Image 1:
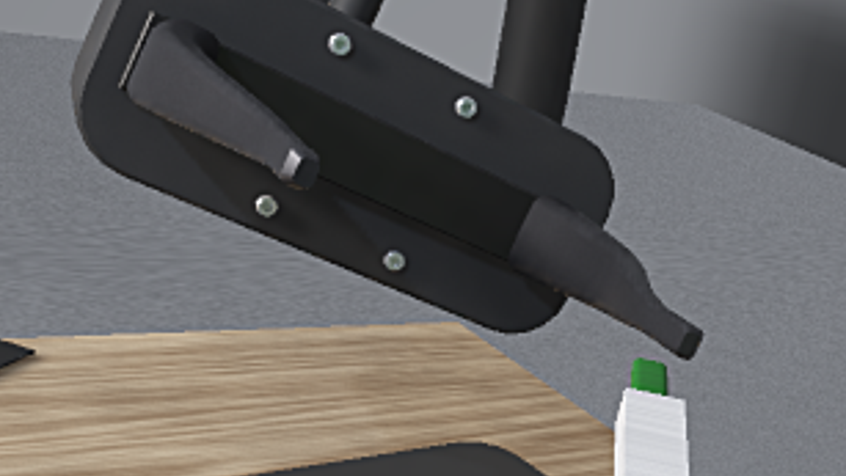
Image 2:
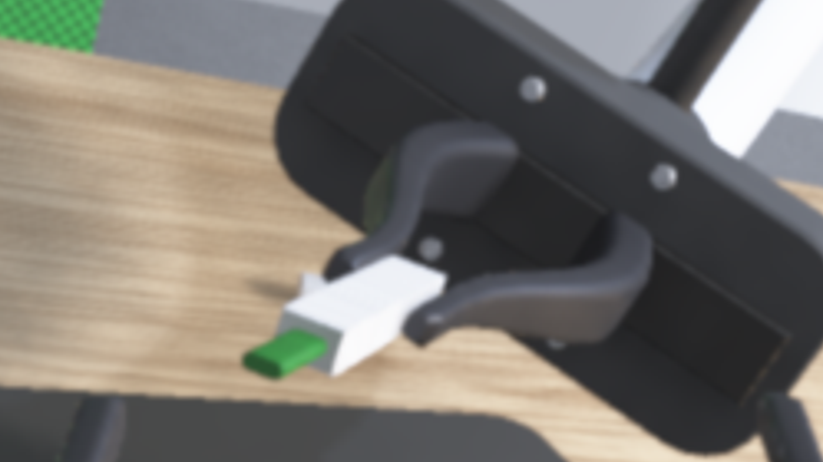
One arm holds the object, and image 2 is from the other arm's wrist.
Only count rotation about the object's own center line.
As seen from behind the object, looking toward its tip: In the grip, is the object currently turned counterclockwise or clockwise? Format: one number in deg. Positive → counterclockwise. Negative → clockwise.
-14.0
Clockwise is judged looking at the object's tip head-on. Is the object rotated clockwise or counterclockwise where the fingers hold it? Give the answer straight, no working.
counterclockwise
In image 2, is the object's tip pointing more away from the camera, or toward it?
toward
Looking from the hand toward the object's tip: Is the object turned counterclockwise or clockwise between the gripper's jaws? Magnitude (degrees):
14.0° clockwise
